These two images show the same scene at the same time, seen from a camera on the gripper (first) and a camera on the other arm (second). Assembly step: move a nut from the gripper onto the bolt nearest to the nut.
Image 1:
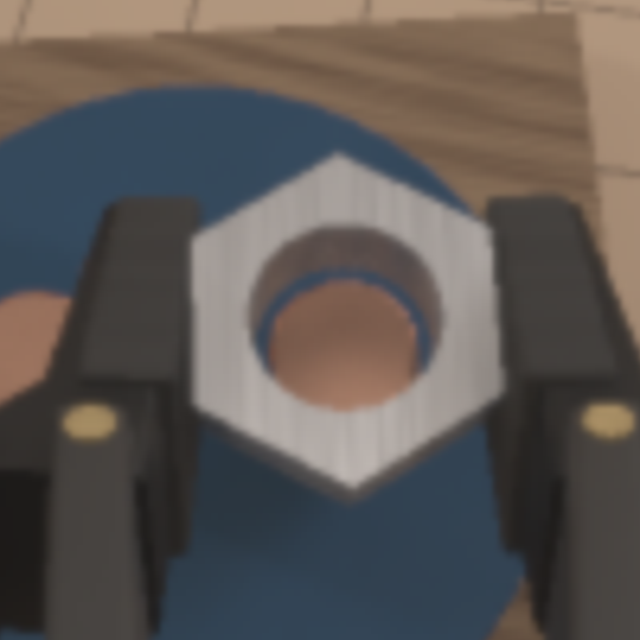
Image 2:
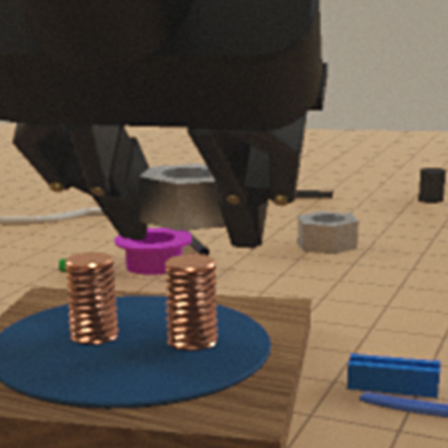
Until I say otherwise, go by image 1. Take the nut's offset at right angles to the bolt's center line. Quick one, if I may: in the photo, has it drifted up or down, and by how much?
Down, 4 mm
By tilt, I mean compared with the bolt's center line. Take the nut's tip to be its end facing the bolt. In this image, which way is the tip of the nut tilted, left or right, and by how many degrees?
Left, 2 degrees
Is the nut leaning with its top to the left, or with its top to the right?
Top to the right
